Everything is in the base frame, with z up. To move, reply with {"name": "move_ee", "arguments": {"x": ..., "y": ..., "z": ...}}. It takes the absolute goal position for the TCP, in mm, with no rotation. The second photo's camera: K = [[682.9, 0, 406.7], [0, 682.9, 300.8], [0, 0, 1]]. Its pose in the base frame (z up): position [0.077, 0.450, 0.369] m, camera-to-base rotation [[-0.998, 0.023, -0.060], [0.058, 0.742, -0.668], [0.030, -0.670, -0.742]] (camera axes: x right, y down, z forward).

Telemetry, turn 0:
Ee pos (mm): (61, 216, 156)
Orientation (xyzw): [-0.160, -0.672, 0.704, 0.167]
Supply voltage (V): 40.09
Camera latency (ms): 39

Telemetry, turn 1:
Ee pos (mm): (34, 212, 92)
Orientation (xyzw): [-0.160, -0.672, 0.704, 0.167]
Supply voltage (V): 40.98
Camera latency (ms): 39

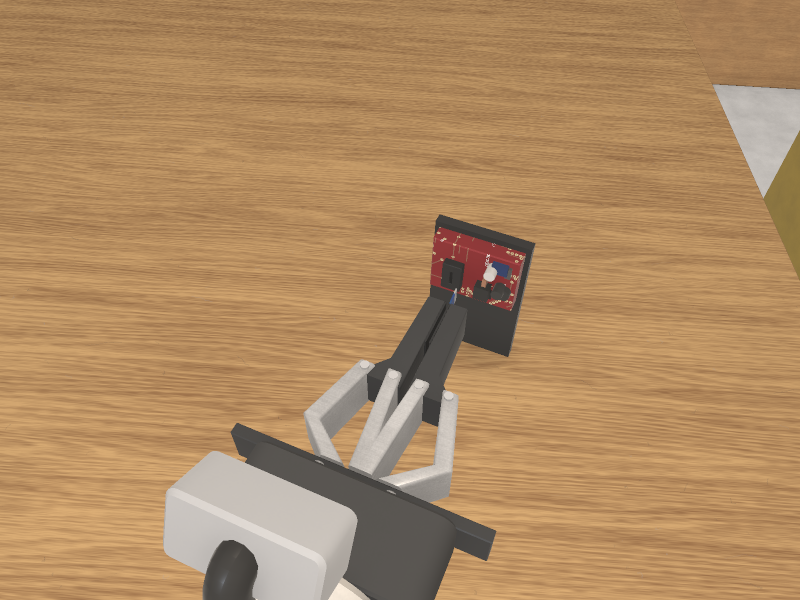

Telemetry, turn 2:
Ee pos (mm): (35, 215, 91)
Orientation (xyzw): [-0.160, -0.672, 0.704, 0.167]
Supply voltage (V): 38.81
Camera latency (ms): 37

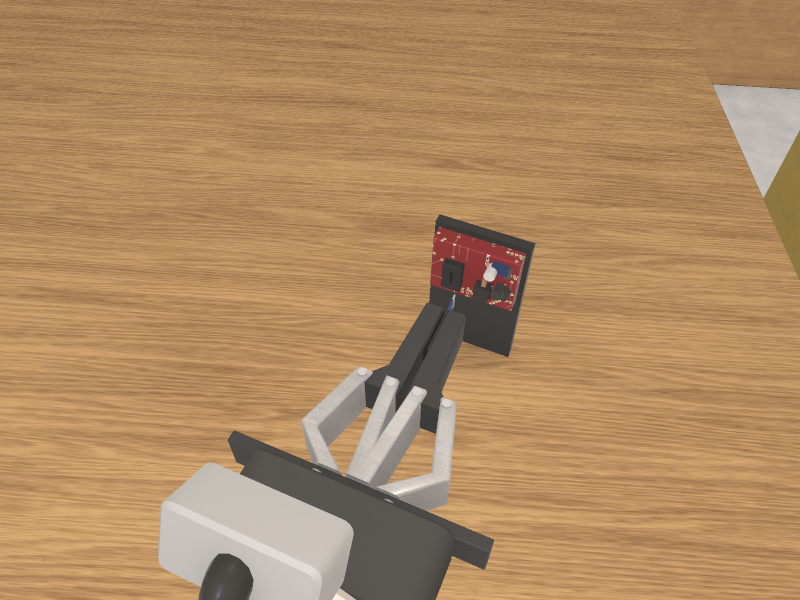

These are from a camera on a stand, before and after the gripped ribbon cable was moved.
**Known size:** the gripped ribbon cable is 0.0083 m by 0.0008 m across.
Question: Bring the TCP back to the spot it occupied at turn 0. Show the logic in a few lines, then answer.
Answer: Now at (35, 215, 91)
Move by (26, 1, 65)
x: 35 + 26 = 61
y: 215 + 1 = 216
z: 91 + 65 = 156
Final answer: {"name": "move_ee", "arguments": {"x": 61, "y": 216, "z": 156}}
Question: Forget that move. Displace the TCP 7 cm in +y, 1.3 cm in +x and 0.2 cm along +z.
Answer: {"name": "move_ee", "arguments": {"x": 48, "y": 285, "z": 93}}
